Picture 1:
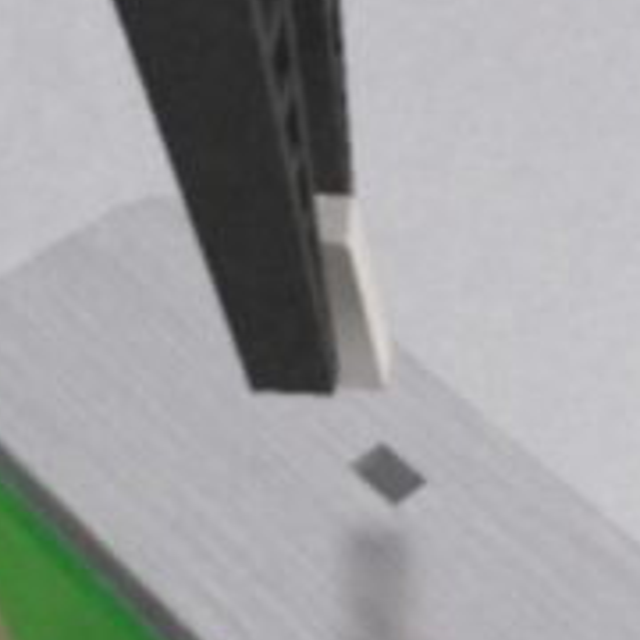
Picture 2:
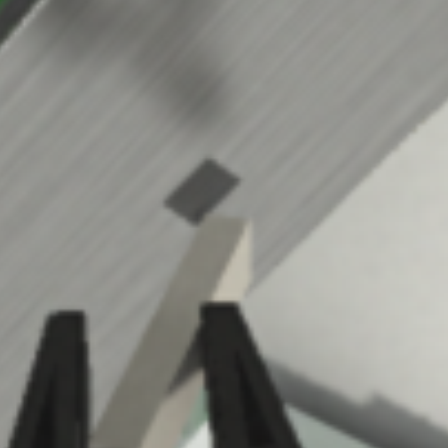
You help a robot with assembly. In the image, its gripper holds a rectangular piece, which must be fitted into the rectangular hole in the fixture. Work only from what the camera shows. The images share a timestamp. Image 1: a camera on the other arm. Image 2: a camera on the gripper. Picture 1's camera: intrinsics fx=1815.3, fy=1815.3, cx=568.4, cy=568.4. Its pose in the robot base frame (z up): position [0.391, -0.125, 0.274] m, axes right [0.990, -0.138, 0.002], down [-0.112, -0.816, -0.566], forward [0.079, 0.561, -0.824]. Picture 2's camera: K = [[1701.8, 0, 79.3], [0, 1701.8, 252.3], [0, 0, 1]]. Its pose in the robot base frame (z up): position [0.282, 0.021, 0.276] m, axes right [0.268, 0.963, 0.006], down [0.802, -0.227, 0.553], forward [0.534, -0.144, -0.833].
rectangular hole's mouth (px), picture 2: [201, 192]
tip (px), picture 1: [352, 369]
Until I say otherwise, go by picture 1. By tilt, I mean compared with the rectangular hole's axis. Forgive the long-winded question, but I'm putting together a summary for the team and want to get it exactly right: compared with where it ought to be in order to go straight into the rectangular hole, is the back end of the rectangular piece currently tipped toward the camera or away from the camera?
Toward
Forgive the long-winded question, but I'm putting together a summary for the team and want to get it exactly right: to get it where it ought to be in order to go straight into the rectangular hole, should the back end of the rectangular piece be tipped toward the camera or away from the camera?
Away
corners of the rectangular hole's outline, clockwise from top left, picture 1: [348, 466], [381, 441], [428, 481], [394, 506]
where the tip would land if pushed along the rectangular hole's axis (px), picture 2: [218, 169]
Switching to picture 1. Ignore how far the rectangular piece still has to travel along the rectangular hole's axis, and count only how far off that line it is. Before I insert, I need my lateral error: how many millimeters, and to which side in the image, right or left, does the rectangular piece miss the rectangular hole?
2.4 mm, left
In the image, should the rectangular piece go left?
No
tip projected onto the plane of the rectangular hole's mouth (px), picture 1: [365, 458]
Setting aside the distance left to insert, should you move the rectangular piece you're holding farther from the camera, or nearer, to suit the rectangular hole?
Nearer
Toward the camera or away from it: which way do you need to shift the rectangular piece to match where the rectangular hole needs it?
Toward
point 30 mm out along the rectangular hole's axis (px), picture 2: [220, 342]
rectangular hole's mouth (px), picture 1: [388, 473]
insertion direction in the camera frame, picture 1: [0.00, 0.57, 0.82]
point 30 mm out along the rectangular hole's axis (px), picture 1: [365, 299]
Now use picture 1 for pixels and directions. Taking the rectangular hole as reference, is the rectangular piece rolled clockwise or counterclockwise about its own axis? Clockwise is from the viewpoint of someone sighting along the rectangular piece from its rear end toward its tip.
counterclockwise
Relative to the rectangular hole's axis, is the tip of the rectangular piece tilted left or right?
right
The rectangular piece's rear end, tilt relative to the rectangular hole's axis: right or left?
left
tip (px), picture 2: [229, 245]
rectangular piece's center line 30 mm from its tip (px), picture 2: [144, 419]
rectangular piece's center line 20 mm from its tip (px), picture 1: [332, 300]
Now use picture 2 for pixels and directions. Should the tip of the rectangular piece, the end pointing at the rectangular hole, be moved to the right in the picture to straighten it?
No
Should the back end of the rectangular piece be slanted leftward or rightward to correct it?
It should be slanted rightward.
